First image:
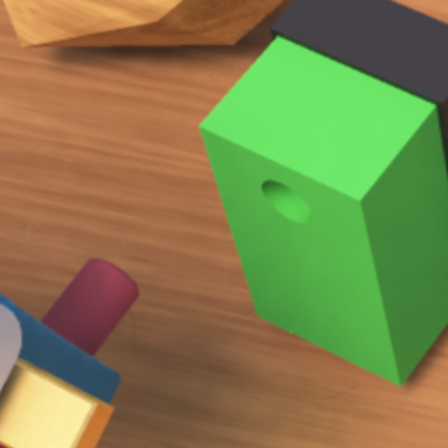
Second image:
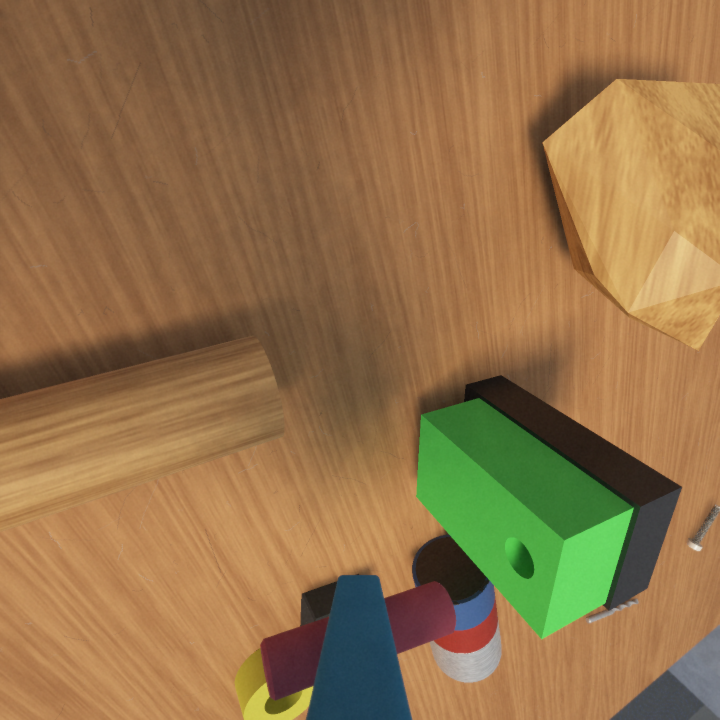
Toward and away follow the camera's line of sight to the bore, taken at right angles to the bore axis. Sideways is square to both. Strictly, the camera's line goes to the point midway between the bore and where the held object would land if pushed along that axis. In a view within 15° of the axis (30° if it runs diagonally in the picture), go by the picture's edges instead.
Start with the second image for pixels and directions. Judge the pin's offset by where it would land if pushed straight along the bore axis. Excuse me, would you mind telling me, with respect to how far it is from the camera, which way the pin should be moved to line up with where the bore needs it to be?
Farther from the camera
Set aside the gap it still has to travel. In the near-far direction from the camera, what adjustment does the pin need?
Move it farther from the camera.
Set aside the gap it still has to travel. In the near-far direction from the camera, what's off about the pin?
It's too near the camera.
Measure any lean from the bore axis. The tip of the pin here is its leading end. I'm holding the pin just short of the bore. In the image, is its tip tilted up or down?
Down
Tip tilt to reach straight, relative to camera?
3.1° away from the camera.
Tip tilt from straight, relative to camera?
3.1° toward the camera.
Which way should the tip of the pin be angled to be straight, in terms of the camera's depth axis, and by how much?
Away from the camera, 3.1°
